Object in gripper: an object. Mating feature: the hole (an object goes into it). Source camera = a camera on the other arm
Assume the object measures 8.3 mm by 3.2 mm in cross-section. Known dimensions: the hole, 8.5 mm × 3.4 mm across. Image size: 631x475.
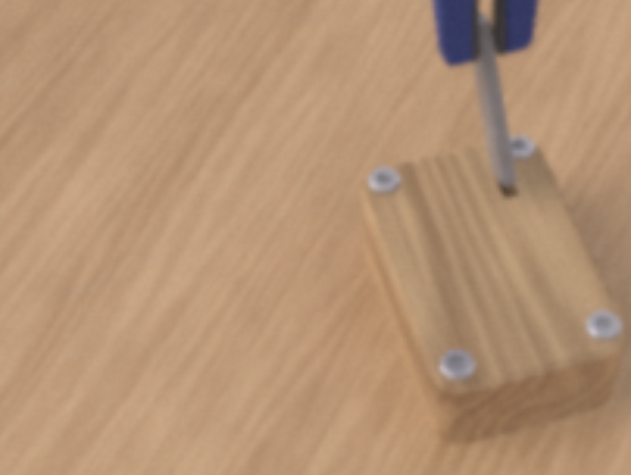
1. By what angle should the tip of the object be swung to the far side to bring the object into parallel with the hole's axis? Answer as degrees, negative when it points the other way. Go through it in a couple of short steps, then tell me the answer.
If it were straight, the object would be seen about 42° from end-on
It's seen about 62° from end-on
Its top leans 62 - 42 = 20° to the far side, so its tip points to the near side
=> 20
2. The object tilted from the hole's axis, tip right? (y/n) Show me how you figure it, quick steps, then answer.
Tip at (504, 176)
30 mm back along its center line: (480, 40)
If it were straight, that would be at (512, 68)
The difference has a component of 34.5 px left
At about 5.2 px/mm, that's 34.5 / 5.2 = 6.6 mm
Its top leans asin(6.6 / 30) = 13° that way, so its tip points right
=> yes
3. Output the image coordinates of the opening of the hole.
(505, 183)
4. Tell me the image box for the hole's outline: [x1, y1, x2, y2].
[491, 166, 520, 199]
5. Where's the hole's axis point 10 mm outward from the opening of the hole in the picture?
(508, 150)
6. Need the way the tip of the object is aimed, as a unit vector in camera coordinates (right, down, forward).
[0.20, 0.77, 0.61]
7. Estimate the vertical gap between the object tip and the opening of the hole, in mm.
3.4
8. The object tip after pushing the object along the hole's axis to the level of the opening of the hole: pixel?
(503, 187)
